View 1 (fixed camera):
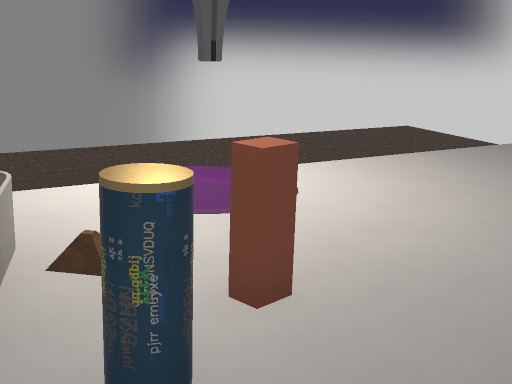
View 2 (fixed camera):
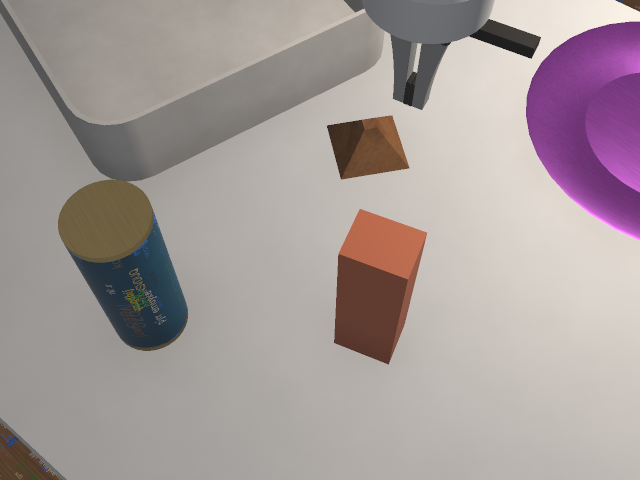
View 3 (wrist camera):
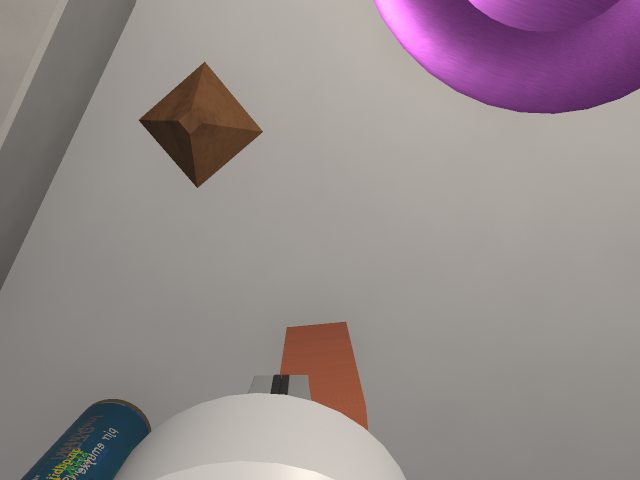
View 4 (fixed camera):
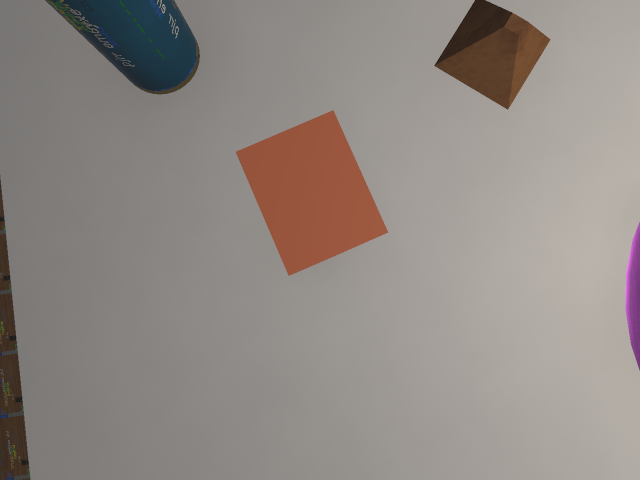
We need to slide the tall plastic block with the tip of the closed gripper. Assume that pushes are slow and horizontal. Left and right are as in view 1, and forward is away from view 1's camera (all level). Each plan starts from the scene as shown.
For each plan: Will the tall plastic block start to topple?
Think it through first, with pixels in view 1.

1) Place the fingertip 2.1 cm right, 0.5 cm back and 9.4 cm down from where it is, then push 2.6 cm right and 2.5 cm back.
Center of mass: [262, 221]
Path: [232, 177] to [263, 185]
The push is 9.3 cm up, and the edge of the base is 1.6 cm past the center of mass.
Tipping takes table friction over about 0.2, and most tables have more.
Answer: Yes

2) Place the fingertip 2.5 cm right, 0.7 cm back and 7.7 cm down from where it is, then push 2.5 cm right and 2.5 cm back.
Center of mass: [262, 221]
Path: [238, 158] to [269, 165]
The push is 11.0 cm up, and the edge of the base is 1.7 cm past the center of mass.
Tipping takes table friction over about 0.2, and most tables have more.
Answer: Yes
